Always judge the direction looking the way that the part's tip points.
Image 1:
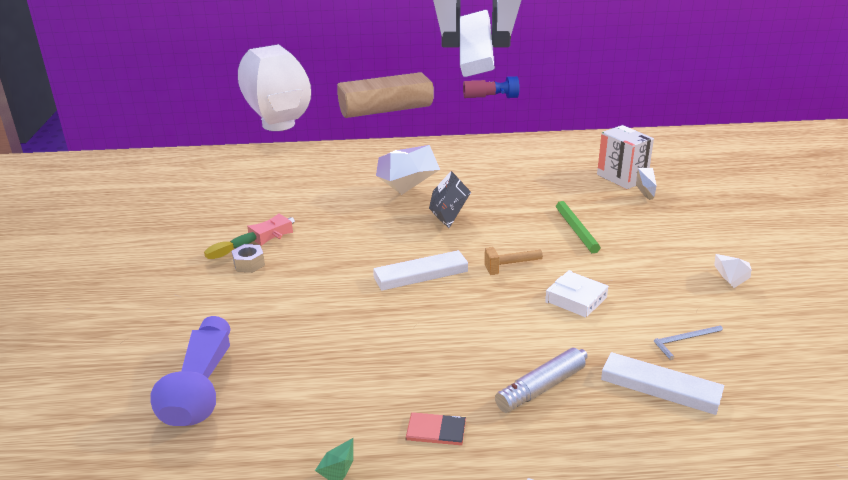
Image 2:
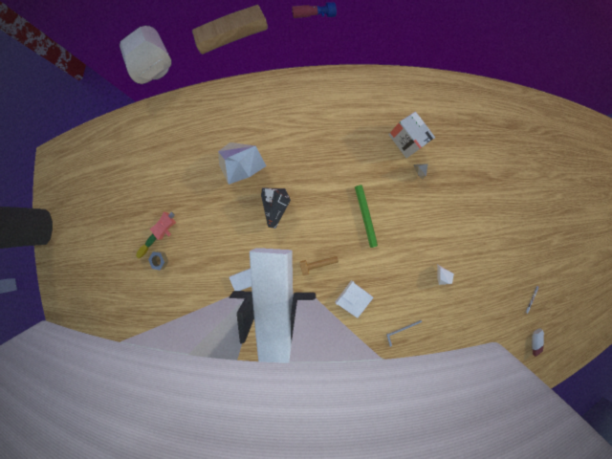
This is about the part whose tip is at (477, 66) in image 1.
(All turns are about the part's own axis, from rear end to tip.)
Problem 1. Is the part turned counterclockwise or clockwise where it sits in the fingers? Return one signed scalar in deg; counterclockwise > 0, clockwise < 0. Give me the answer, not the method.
-15
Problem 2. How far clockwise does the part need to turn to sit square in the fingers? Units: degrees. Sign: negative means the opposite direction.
-15
